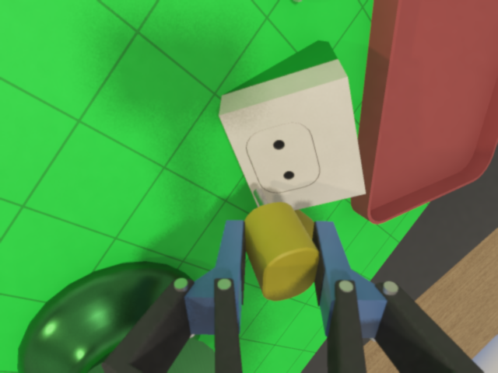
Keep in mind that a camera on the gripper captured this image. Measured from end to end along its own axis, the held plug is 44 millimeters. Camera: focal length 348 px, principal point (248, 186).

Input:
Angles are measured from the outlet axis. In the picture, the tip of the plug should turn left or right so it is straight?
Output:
right
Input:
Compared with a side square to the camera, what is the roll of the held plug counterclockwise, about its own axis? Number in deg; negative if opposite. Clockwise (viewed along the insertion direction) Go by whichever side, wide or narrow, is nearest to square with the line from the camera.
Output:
-19
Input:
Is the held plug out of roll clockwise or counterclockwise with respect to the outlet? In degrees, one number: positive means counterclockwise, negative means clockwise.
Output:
-18
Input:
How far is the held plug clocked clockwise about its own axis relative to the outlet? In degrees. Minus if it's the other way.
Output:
18
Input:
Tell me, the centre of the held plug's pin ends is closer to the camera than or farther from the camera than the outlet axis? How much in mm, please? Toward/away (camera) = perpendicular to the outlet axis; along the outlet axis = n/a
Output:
Farther, 18.7 mm
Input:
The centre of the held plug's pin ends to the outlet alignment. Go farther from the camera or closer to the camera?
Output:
Closer
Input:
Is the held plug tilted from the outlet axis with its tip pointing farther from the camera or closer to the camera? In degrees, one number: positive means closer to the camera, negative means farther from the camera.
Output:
4
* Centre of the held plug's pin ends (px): (256, 205)
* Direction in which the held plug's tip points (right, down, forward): [-0.30, -0.63, 0.71]
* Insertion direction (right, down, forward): [0.00, -0.64, 0.77]
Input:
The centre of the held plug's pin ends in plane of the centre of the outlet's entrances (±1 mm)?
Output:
No
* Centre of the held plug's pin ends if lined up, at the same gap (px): (285, 173)
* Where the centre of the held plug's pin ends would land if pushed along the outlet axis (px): (256, 191)
